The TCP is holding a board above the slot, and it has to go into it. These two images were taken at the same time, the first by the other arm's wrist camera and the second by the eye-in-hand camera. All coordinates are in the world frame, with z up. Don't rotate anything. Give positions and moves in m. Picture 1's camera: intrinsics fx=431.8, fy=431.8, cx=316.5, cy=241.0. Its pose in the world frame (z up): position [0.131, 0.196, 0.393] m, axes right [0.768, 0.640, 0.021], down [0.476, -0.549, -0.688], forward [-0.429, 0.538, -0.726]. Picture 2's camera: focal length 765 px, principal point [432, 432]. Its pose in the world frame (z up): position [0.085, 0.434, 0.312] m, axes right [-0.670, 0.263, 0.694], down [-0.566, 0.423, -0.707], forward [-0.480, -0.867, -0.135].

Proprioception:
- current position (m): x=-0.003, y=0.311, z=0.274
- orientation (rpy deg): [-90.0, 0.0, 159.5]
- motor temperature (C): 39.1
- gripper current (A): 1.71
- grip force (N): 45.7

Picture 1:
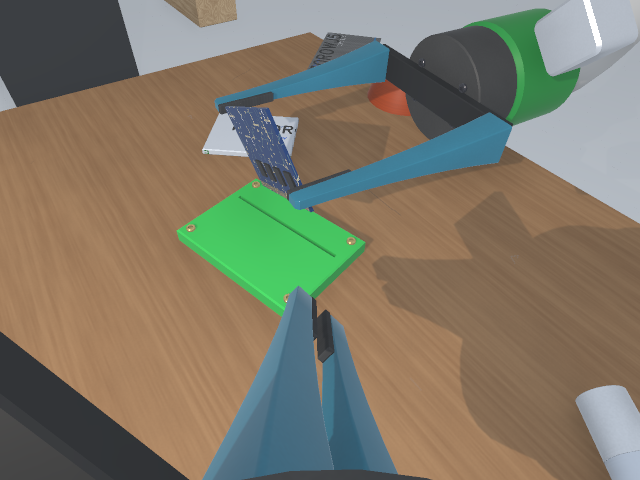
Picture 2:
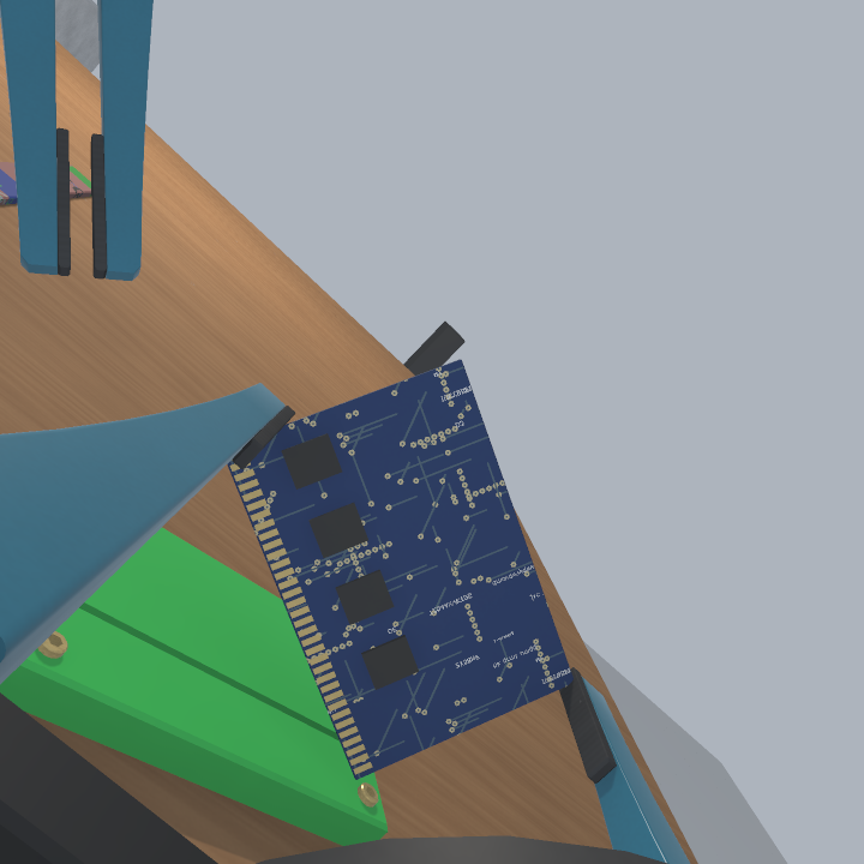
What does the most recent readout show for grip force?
45.7 N

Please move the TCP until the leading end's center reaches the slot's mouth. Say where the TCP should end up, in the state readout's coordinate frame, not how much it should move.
x=-0.003, y=0.310, z=0.255
